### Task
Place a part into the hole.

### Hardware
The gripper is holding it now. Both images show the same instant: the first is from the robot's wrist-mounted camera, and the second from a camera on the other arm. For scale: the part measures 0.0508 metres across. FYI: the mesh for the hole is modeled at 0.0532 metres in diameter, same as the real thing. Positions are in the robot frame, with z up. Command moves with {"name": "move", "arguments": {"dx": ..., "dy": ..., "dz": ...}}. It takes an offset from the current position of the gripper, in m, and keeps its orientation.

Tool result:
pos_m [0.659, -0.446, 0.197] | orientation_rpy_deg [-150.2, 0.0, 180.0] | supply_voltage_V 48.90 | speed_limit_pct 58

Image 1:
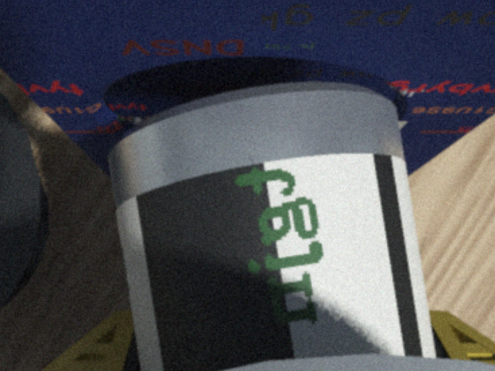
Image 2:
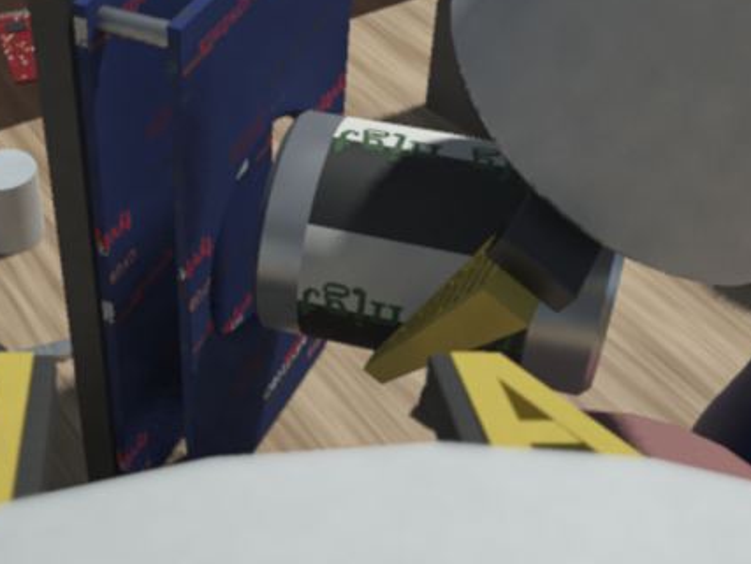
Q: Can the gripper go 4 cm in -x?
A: {"name": "move", "arguments": {"dx": -0.040, "dy": 0.000, "dz": 0.000}}
